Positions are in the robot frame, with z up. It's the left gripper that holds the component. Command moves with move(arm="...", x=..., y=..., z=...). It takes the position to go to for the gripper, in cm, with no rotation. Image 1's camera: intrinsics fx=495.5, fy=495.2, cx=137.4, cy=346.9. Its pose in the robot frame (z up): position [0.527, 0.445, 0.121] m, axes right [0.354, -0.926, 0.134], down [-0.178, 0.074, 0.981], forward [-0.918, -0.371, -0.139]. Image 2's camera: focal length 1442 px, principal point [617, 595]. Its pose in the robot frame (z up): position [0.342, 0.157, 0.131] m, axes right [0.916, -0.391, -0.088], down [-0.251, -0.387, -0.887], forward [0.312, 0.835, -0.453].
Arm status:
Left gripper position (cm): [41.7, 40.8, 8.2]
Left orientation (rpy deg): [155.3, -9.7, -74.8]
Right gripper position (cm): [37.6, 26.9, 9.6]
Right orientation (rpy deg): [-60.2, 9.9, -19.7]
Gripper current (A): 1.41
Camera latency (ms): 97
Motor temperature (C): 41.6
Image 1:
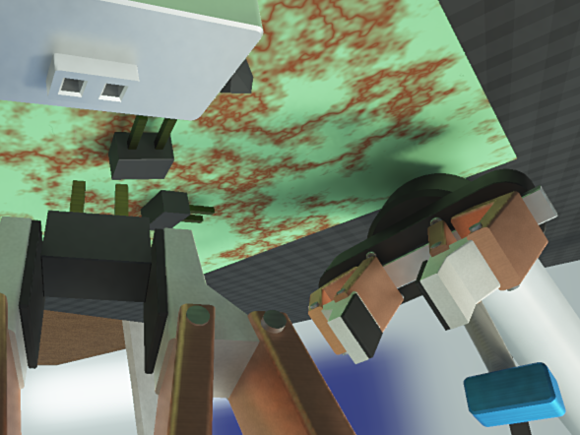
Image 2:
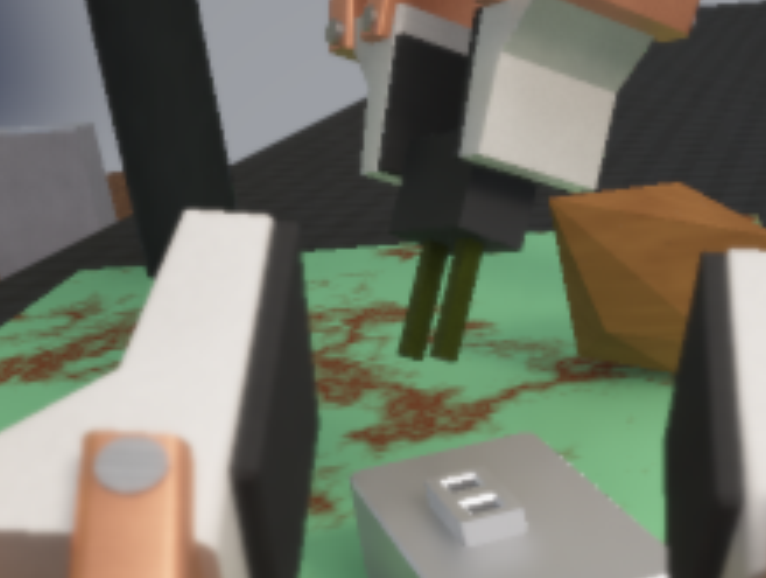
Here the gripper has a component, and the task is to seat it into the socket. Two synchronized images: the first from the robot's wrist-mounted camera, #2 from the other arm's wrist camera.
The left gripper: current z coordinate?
8.2 cm

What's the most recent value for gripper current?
1.41 A

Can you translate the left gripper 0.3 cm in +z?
move(arm="left", x=41.7, y=40.8, z=8.5)
